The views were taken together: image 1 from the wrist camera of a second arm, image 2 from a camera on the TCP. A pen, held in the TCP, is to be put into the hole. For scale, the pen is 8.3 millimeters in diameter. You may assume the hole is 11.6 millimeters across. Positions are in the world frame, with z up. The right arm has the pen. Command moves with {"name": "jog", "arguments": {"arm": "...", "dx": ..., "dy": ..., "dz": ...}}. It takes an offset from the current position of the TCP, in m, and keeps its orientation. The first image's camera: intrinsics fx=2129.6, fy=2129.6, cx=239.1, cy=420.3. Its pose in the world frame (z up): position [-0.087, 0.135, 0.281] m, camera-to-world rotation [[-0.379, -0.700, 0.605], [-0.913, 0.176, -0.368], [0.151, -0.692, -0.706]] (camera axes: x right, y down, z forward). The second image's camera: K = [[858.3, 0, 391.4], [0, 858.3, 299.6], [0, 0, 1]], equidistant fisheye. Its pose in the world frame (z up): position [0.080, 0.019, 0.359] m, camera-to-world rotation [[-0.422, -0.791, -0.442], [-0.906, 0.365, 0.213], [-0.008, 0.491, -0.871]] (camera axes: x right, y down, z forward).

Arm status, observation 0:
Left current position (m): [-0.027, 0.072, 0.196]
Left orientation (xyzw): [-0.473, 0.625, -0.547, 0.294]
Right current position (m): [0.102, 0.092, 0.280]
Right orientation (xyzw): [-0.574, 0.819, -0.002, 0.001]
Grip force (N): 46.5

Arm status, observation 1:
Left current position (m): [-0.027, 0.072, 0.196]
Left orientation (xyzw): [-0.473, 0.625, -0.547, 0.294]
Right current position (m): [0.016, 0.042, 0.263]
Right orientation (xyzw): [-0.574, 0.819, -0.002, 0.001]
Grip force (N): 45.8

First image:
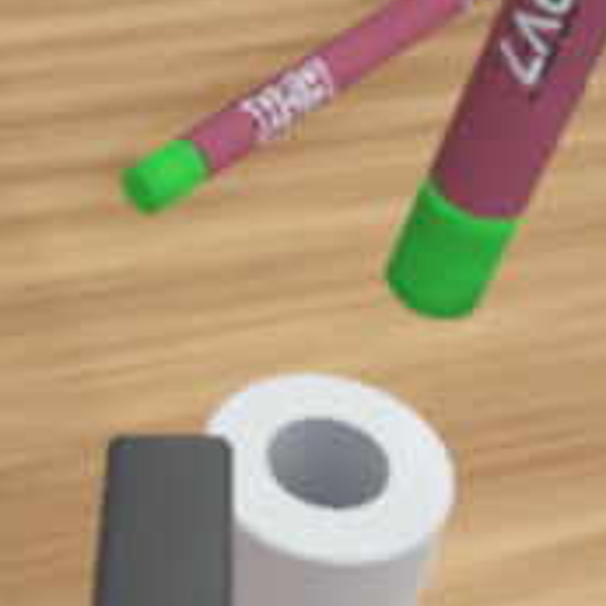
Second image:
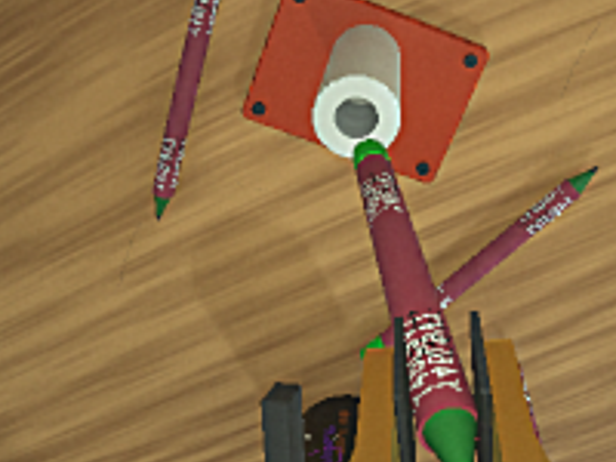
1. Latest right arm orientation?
[-0.574, 0.819, -0.002, 0.001]

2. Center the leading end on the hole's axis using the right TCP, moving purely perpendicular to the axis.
{"name": "jog", "arguments": {"arm": "right", "dx": 0.003, "dy": 0.003, "dz": 0.000}}

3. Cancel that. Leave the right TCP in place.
{"name": "jog", "arguments": {"arm": "right", "dx": 0.000, "dy": 0.000, "dz": 0.000}}
